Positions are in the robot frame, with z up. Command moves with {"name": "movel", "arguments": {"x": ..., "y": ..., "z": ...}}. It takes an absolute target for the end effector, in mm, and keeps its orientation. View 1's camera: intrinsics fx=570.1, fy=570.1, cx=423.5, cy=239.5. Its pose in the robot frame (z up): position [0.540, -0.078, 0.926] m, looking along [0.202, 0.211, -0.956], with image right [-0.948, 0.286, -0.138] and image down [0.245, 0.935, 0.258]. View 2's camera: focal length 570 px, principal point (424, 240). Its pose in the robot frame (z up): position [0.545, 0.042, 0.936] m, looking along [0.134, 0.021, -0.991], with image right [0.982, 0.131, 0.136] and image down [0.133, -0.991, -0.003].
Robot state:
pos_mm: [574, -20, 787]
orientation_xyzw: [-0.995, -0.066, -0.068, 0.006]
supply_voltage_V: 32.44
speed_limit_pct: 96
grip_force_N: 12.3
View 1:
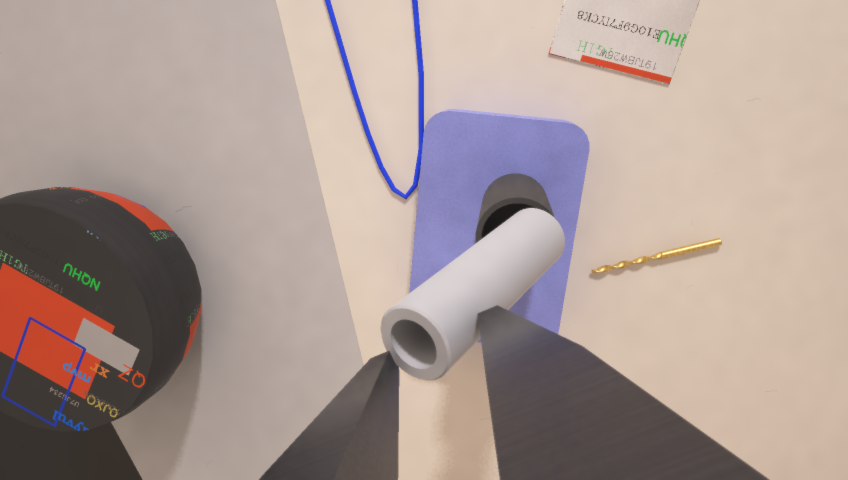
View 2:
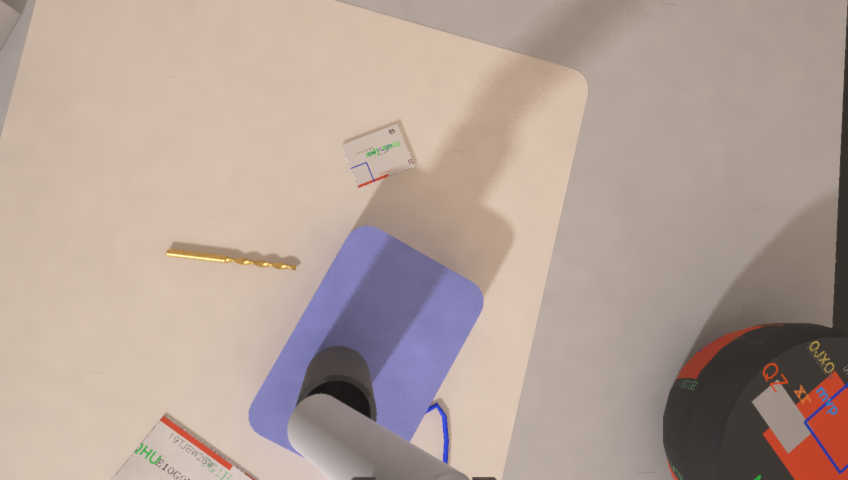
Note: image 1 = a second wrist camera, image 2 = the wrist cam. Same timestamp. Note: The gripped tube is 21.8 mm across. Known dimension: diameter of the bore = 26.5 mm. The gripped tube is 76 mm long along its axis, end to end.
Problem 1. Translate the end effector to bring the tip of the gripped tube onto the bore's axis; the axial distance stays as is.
{"name": "movel", "arguments": {"x": 581, "y": -19, "z": 787}}
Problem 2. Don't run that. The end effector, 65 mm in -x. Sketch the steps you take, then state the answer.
Now at [574, -20, 787]
Move by [-65, 0, 0]
x: 574 - 65 = 509
y: -20 + 0 = -20
z: 787 + 0 = 787
Final answer: {"name": "movel", "arguments": {"x": 509, "y": -20, "z": 787}}
